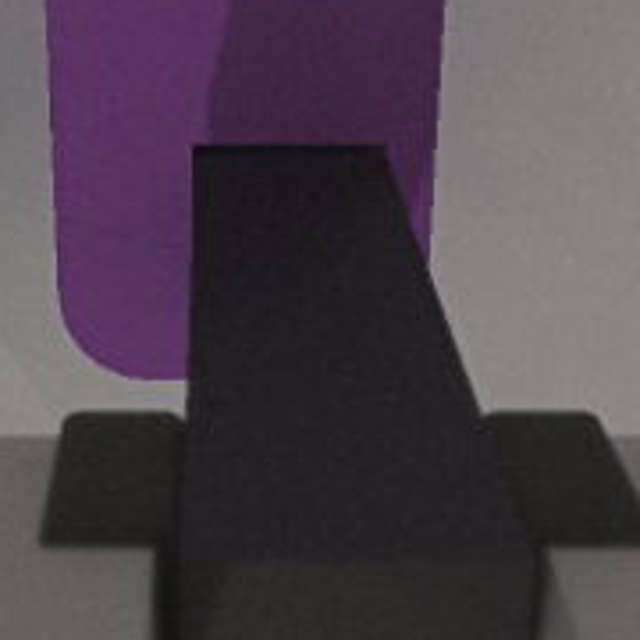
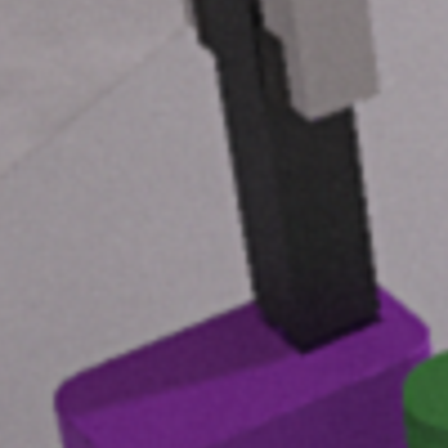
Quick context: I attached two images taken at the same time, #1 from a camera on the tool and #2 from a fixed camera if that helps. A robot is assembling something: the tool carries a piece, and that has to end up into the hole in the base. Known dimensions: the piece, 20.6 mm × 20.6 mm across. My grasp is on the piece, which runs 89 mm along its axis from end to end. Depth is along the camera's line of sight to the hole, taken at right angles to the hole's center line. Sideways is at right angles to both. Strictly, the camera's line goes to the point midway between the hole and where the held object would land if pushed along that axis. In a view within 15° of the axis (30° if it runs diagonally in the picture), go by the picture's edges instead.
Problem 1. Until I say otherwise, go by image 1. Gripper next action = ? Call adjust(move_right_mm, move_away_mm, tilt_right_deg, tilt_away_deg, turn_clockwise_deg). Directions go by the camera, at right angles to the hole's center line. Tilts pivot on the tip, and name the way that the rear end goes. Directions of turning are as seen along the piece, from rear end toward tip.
adjust(-0.1, 0.0, 0, 0, 0)
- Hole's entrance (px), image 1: [287, 238]
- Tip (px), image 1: [288, 245]
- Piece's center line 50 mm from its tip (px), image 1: [314, 436]
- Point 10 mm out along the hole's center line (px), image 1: [290, 267]
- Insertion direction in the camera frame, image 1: [0.00, -0.44, 0.90]
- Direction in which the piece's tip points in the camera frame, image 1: [0.00, -0.44, 0.90]
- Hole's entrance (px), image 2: [319, 317]
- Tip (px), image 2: [317, 307]
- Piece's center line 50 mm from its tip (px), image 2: [290, 125]
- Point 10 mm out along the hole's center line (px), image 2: [314, 282]
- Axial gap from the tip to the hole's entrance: 3.0 mm
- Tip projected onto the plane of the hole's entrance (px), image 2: [319, 317]
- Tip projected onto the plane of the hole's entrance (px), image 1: [287, 237]
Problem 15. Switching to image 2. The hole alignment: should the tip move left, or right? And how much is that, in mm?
Right, 0.1 mm
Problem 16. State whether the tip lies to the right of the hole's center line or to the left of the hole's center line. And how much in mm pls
Left, 0.1 mm
